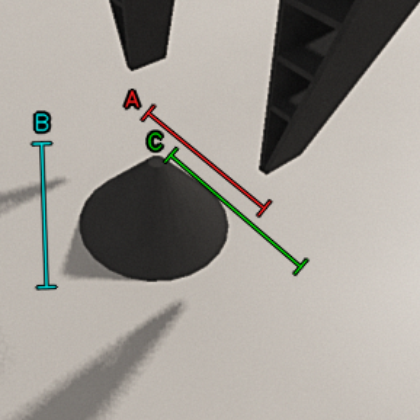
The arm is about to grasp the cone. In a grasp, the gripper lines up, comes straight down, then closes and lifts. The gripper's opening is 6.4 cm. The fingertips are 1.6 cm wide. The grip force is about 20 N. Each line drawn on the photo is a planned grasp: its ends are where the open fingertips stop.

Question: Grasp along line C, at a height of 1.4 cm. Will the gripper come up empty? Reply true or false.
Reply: true
